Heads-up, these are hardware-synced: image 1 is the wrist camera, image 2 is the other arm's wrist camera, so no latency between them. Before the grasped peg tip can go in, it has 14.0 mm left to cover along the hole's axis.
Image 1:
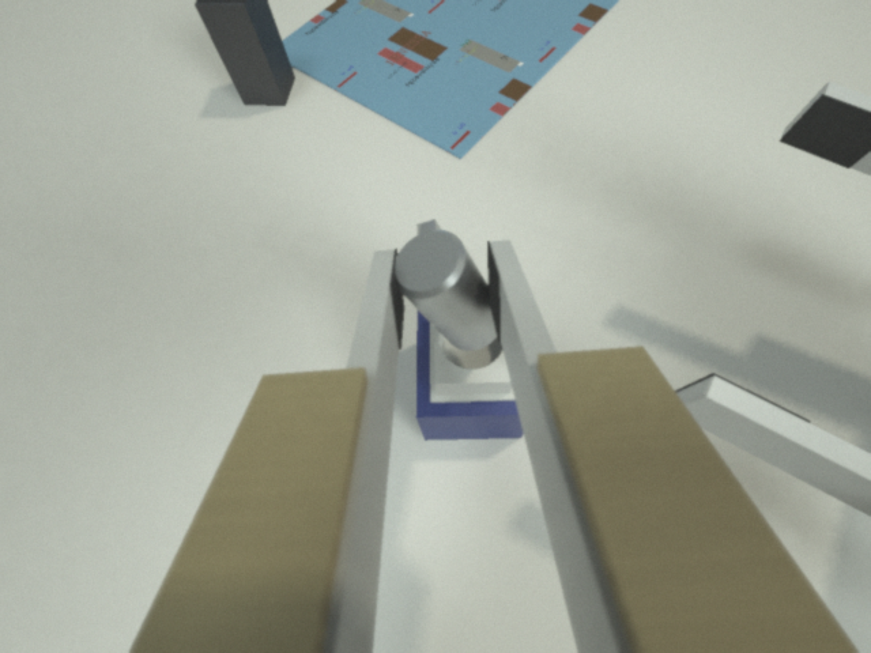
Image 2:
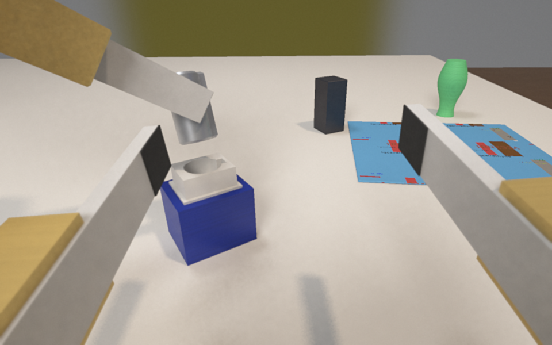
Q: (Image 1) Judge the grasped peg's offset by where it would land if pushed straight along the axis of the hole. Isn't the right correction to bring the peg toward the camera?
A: No

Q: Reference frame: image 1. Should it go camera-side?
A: No.

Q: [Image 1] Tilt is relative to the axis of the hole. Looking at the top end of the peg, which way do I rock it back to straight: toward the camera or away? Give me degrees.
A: Away from the camera, 2°

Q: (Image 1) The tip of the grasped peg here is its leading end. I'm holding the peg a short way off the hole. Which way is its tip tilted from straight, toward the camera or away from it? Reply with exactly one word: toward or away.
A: away

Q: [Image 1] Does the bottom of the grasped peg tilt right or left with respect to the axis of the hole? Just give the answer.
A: right

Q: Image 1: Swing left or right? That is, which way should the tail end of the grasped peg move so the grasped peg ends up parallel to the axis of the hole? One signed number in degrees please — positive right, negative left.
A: +18
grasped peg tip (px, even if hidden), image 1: [473, 323]
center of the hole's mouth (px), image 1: [471, 338]
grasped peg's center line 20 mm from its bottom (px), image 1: [448, 290]
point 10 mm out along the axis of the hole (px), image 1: [472, 324]
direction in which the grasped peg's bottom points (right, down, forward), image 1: [0.37, 0.39, 0.84]
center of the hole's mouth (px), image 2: [202, 165]
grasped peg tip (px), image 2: [196, 141]
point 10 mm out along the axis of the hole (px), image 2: [200, 148]
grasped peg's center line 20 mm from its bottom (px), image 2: [187, 103]
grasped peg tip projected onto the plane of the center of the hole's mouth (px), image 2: [200, 166]
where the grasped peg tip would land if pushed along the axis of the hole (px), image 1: [473, 343]

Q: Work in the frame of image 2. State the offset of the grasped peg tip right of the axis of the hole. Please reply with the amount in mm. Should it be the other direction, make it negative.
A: -1

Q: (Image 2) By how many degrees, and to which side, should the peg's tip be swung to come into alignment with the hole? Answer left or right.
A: 6 degrees, left
